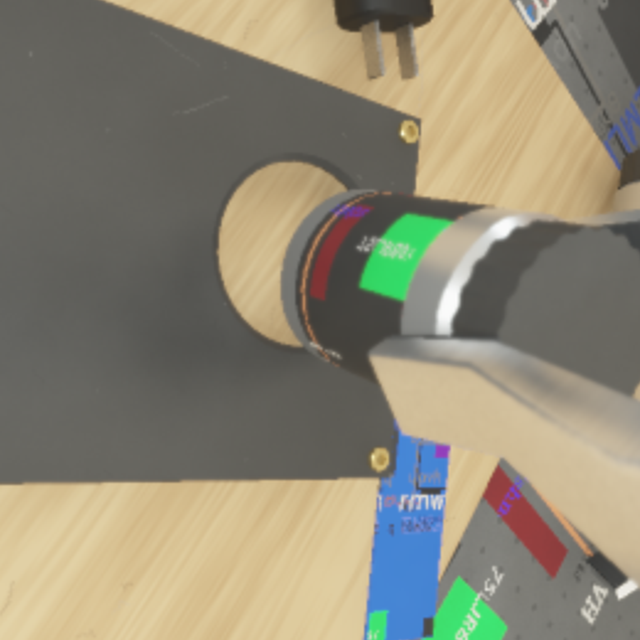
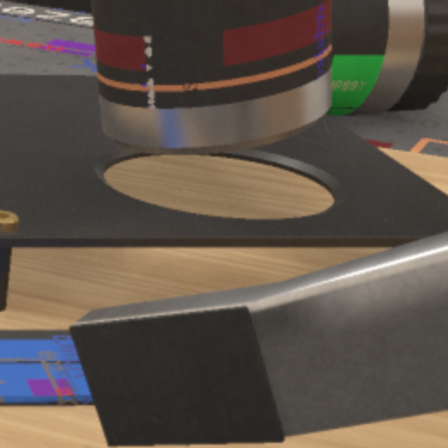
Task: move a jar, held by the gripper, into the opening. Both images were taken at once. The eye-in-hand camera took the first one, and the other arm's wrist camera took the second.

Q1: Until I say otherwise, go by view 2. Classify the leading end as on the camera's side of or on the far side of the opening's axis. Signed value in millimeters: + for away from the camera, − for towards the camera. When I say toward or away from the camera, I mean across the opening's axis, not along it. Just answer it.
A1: -8
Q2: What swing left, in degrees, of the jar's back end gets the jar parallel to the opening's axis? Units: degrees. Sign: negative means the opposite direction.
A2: -12
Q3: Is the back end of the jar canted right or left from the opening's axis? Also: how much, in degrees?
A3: left, 12°
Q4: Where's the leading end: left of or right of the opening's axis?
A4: left
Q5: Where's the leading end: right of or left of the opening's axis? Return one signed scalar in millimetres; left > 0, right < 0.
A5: 3
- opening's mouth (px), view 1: (304, 253)
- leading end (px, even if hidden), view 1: (355, 277)
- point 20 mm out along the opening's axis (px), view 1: (352, 248)
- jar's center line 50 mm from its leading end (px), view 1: (490, 317)
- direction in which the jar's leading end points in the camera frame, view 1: [-0.60, -0.20, 0.78]
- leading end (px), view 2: (214, 123)
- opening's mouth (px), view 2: (218, 177)
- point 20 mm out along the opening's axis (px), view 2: (235, 79)
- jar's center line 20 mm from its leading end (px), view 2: (209, 18)
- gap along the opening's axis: 13 mm
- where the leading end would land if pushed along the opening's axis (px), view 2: (203, 188)
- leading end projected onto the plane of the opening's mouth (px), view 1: (324, 279)
